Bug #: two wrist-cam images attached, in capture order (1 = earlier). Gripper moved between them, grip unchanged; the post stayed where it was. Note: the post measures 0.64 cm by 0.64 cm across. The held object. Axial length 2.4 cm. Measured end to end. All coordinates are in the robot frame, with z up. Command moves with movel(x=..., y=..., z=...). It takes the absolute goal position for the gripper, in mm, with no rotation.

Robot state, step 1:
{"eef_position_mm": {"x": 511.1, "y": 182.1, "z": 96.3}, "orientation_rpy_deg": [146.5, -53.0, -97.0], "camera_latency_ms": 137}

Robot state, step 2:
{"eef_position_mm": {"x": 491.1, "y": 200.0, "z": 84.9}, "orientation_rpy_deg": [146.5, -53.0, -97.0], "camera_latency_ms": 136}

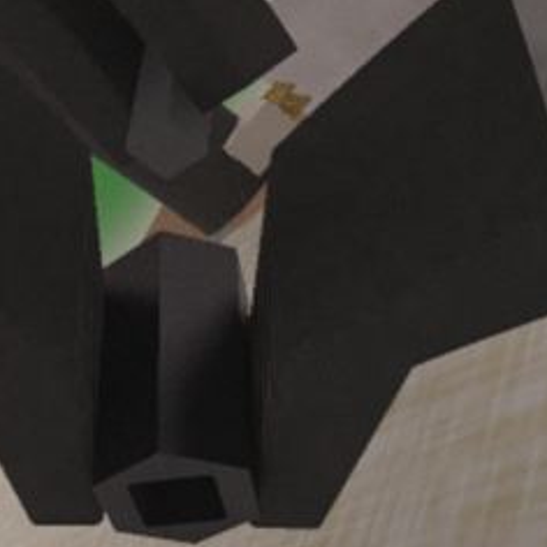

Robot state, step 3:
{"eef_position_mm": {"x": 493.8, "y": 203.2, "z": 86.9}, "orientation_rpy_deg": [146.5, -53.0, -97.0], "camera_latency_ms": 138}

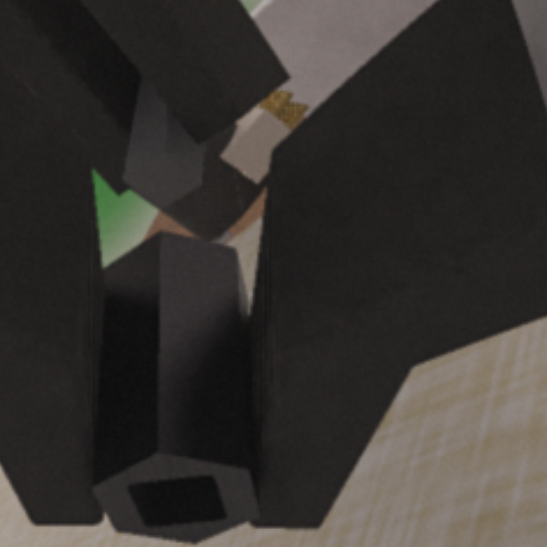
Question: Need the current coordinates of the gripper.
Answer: {"x": 493.8, "y": 203.2, "z": 86.9}
